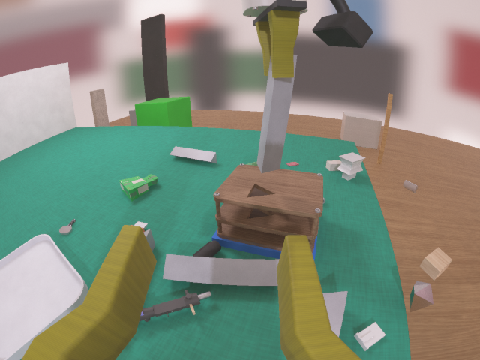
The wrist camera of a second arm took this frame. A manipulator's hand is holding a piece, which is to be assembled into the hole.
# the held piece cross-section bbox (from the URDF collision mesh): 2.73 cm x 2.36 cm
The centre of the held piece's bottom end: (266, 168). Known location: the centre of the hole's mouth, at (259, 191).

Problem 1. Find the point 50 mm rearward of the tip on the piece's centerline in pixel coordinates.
(272, 123)
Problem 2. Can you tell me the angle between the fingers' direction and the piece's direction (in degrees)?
11°
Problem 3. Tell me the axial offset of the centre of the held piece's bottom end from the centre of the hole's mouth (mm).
28.2 mm
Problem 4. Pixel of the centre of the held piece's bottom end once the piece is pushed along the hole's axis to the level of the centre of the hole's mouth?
(265, 191)
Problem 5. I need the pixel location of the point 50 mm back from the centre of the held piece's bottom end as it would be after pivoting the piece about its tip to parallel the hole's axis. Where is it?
(267, 123)
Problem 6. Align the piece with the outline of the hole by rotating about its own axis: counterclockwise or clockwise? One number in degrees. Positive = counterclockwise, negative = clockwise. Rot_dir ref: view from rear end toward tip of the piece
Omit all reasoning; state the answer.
-25
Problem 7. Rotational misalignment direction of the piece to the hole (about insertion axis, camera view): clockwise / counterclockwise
counterclockwise
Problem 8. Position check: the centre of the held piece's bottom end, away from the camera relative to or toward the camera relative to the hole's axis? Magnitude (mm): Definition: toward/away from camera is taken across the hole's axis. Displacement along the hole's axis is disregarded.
Can't tell exactly from this view: somewhere between 1.0 mm toward and 9.0 mm away. A closer look or another angle would help.
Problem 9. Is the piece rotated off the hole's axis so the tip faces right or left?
left
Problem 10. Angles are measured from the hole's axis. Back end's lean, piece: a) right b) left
a
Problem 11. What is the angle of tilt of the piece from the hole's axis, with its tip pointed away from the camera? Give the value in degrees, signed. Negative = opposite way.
-2
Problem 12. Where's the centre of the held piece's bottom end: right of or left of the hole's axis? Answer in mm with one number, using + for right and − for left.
7.0
